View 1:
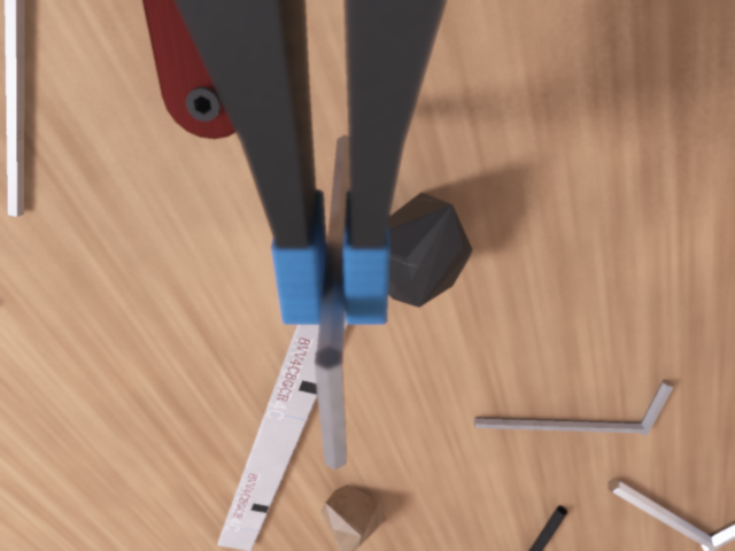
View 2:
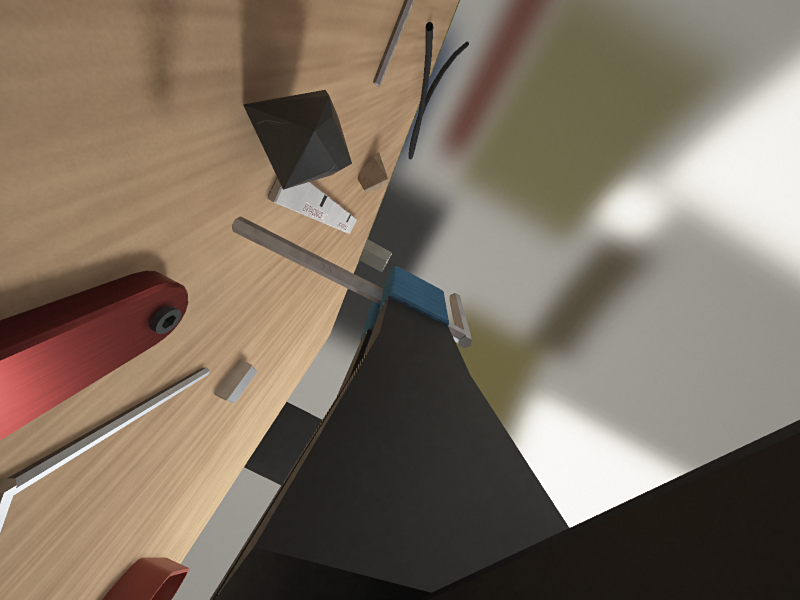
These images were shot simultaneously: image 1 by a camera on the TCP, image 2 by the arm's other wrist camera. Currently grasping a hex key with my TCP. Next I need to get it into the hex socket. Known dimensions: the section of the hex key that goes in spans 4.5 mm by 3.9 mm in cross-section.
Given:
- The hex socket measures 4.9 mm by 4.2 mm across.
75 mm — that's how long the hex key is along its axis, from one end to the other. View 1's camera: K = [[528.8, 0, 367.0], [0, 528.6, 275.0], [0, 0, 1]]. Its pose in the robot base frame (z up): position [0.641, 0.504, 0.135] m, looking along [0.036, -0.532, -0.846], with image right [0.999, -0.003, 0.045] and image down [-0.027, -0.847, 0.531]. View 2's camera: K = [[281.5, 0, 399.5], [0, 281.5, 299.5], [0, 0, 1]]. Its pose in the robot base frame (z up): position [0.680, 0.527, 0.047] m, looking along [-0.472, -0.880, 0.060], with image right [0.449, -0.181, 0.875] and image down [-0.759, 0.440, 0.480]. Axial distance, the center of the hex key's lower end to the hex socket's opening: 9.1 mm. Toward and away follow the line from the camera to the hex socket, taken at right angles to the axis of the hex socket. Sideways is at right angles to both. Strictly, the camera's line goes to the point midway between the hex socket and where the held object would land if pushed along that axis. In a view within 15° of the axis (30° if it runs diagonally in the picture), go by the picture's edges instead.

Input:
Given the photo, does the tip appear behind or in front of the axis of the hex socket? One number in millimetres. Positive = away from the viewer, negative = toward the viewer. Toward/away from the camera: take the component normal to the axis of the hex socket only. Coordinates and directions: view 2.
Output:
-19.0
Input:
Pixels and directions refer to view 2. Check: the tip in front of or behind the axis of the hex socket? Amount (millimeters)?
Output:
19.0 mm in front
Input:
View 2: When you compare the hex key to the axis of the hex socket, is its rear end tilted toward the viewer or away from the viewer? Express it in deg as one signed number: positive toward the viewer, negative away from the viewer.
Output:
-8.2
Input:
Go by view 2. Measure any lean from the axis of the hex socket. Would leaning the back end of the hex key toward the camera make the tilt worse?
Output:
No
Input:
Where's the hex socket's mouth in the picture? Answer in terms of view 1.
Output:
[202, 105]
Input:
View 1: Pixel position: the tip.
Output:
[344, 142]
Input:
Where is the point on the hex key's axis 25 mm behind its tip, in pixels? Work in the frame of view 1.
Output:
[341, 195]
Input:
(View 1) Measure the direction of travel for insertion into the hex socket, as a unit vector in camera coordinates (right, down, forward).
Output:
[-0.04, -0.53, 0.85]
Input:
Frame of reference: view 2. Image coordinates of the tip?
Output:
[235, 223]
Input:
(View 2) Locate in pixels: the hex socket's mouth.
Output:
[169, 321]
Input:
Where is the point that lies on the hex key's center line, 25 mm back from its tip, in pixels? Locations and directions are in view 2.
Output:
[324, 268]
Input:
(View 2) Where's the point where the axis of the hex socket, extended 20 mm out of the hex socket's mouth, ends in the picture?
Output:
[230, 353]
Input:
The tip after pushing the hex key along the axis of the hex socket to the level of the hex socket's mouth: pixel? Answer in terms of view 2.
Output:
[203, 206]
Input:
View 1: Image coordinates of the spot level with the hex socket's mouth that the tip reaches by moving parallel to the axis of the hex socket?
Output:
[344, 131]
